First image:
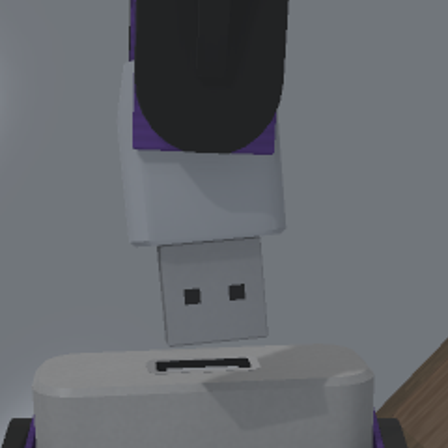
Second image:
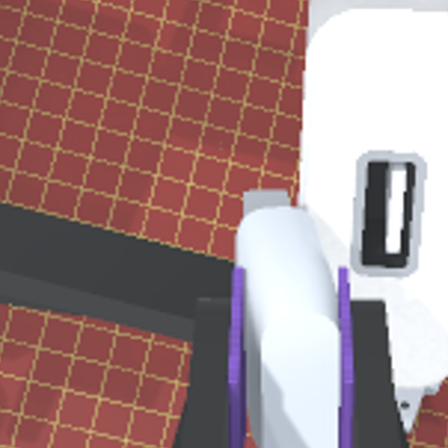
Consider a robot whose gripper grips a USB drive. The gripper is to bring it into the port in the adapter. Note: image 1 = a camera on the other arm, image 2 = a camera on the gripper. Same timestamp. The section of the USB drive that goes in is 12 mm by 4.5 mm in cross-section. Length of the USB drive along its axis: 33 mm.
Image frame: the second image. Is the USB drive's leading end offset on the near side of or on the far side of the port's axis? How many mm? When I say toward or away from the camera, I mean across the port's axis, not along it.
0.5 mm to the far side
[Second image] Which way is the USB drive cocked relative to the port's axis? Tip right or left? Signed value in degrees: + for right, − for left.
-8
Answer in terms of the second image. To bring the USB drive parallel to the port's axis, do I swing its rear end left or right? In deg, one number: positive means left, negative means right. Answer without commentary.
8
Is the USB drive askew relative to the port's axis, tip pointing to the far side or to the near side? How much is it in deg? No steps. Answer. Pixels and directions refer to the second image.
3° to the far side
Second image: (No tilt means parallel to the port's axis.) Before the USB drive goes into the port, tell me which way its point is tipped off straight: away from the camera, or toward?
Away
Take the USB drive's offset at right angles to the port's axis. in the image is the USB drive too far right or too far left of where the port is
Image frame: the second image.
too far left
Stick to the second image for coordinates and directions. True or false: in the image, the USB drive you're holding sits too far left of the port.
True
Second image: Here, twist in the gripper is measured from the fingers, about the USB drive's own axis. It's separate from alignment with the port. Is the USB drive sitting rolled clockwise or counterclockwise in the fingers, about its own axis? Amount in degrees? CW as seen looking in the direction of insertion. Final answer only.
0°
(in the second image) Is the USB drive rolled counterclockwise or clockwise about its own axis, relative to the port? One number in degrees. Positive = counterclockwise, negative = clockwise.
2
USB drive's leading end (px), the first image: x=216, y=340
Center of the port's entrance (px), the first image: x=202, y=364
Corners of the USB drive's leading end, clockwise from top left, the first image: x=165, y=343, x=262, y=333, x=268, y=337, x=168, y=347
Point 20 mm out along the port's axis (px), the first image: x=199, y=214
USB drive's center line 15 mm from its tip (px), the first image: x=205, y=214
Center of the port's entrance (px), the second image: x=387, y=215
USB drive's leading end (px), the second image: x=265, y=242
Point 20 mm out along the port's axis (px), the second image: x=391, y=306
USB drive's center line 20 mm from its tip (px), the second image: x=285, y=330
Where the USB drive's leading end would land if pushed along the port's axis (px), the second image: x=268, y=215
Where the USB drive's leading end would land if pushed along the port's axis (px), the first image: x=217, y=391
